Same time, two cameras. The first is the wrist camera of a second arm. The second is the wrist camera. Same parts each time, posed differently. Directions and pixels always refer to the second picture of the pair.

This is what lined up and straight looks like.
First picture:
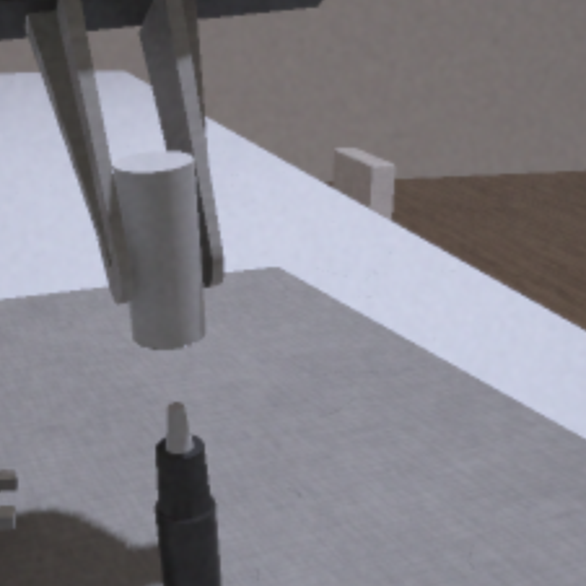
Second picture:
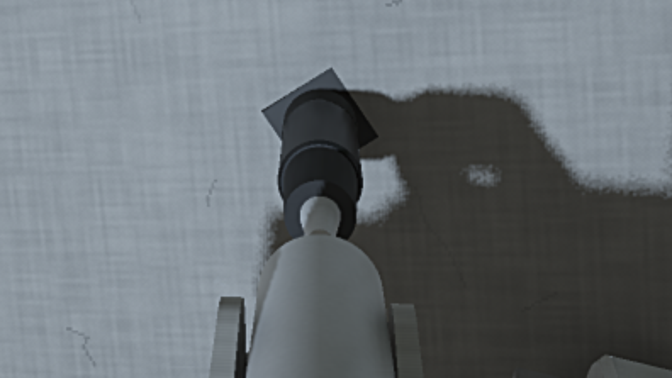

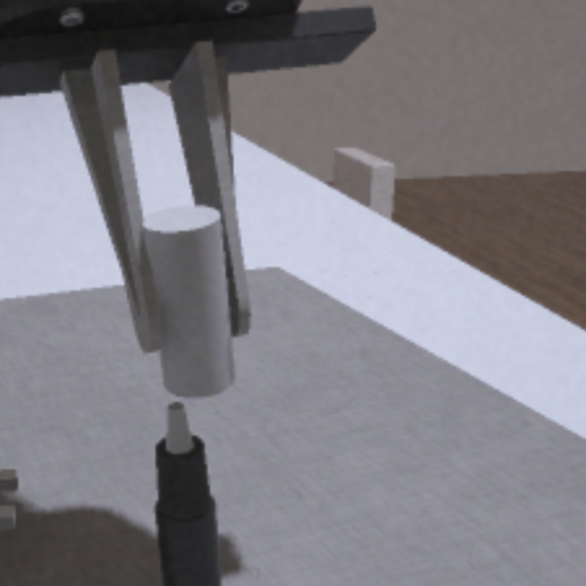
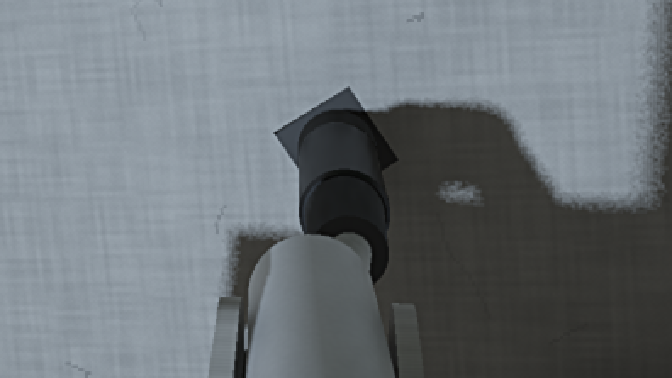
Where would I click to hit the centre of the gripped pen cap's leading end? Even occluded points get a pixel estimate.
[310, 294]
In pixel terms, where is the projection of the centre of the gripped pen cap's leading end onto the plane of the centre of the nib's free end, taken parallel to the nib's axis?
[310, 276]

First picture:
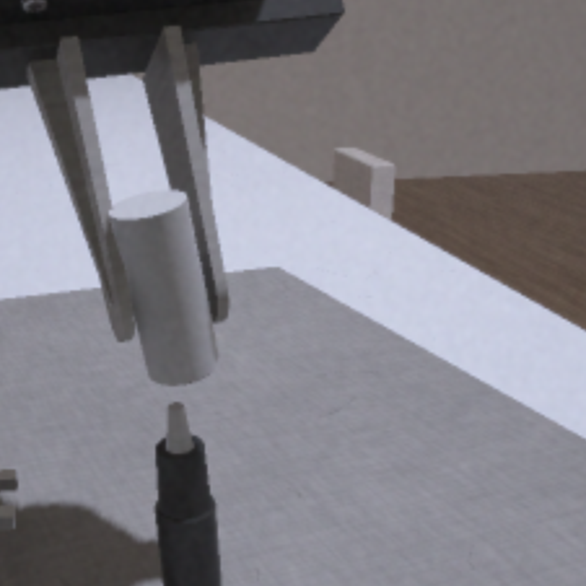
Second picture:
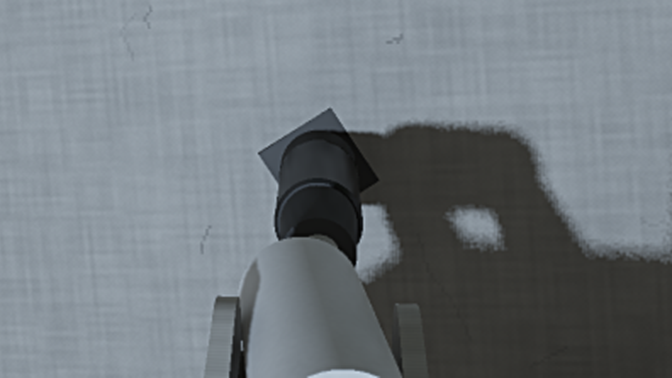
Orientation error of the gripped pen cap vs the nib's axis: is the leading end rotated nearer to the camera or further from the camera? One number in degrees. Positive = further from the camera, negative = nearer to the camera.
0
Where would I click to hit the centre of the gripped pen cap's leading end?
[300, 297]
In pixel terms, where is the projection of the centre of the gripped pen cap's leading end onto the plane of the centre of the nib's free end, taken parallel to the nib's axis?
[301, 271]

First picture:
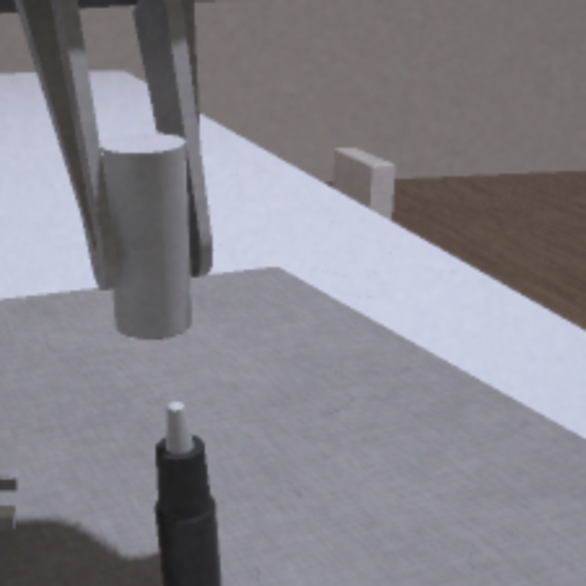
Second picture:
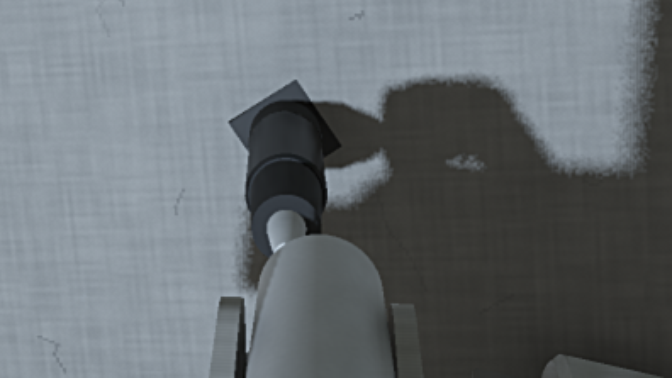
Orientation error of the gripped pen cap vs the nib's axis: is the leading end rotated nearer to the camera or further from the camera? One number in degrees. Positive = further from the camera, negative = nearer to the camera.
0
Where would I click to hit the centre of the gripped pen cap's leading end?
[320, 294]
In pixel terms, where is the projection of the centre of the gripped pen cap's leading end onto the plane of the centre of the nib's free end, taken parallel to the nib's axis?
[314, 228]

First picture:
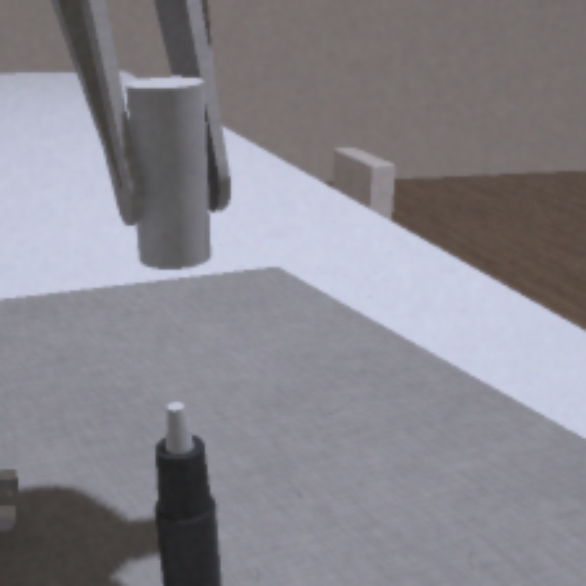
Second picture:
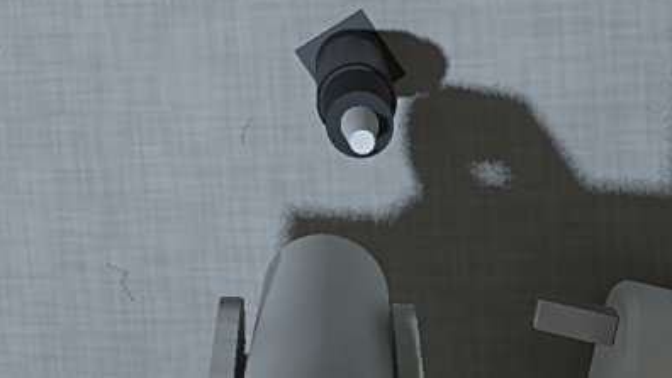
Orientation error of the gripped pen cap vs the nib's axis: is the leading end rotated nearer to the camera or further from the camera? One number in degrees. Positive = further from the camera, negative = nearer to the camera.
-1
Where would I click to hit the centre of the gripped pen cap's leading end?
[325, 294]
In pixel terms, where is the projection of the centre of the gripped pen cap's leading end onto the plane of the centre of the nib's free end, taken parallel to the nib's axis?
[324, 214]
